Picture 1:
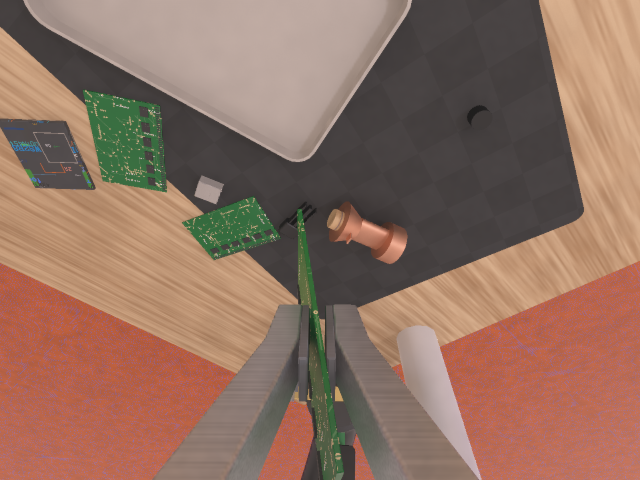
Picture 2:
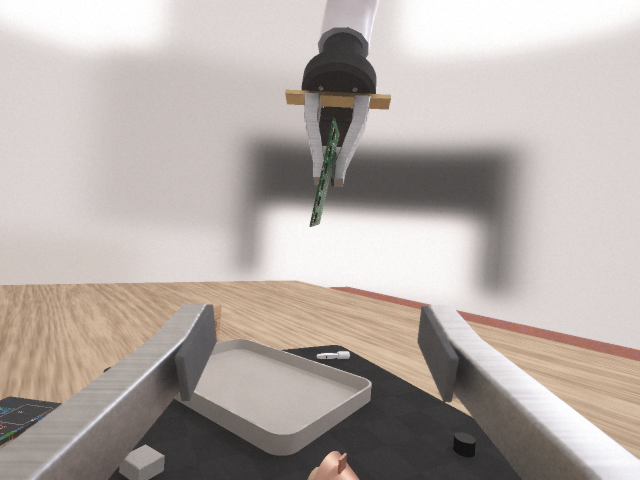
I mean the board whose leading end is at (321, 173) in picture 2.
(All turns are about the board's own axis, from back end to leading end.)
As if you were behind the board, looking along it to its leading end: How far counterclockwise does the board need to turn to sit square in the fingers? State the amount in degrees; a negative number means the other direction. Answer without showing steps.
-8

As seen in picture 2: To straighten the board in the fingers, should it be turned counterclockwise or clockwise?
Counterclockwise

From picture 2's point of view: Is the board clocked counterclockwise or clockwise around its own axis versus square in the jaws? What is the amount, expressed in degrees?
8° clockwise

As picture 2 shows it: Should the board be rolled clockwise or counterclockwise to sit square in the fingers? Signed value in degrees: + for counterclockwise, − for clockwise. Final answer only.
8

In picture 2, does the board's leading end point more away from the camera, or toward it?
Toward
